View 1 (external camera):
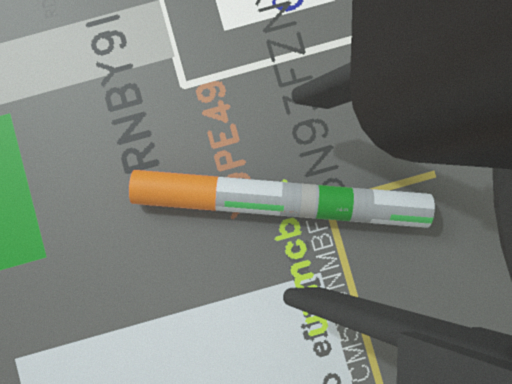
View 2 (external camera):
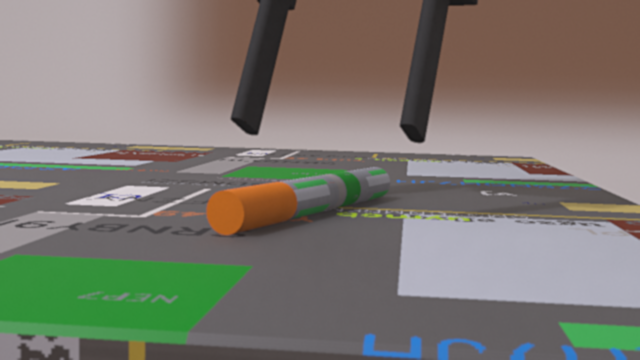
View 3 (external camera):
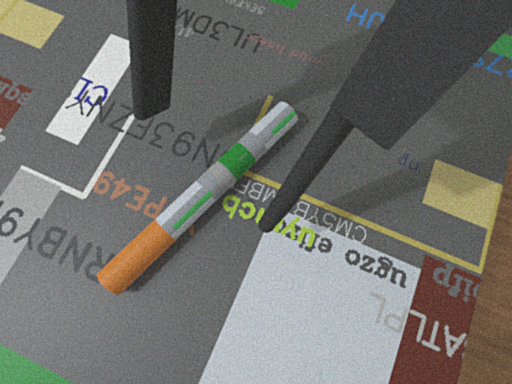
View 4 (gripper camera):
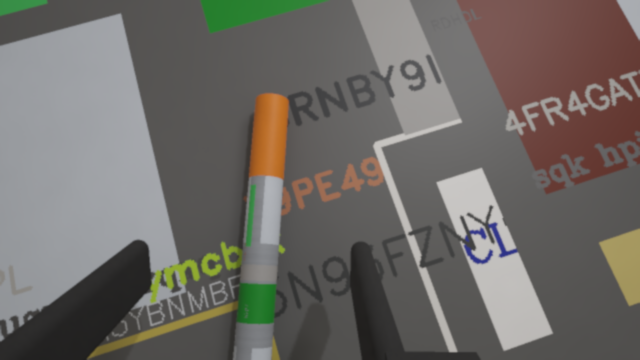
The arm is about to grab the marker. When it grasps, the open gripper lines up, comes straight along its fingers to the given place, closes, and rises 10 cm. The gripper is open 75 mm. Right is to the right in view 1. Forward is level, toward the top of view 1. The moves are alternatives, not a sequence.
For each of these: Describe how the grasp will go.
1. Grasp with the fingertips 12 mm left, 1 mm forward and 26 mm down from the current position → It's held firmly, and lifts cleanly.
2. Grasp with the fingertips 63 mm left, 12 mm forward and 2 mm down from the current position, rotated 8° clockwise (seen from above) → The fingers miss it, and close on air.
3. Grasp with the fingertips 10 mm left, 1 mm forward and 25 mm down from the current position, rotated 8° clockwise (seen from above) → It's held firmly, and lifts cleanly.
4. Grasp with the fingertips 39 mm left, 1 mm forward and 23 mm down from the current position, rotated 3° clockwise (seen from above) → It's held firmly, and lifts cleanly.
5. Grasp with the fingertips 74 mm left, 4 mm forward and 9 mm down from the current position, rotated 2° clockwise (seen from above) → The fingers miss it, and close on air.
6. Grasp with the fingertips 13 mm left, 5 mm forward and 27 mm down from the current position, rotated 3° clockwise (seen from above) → It's held firmly, and lifts cleanly.
